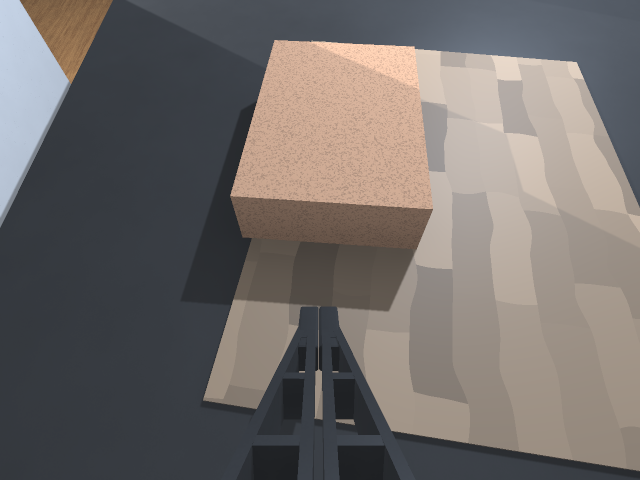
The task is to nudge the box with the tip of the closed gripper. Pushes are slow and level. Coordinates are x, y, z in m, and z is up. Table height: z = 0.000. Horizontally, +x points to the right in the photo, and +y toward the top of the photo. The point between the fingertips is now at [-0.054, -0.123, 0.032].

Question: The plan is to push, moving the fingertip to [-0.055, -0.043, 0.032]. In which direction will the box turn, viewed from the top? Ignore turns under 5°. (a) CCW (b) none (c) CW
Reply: b

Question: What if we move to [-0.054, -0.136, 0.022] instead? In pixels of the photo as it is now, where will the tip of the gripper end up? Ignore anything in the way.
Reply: [318, 349]

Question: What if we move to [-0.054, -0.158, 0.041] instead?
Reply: [318, 386]

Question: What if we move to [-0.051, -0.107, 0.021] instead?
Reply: [326, 296]
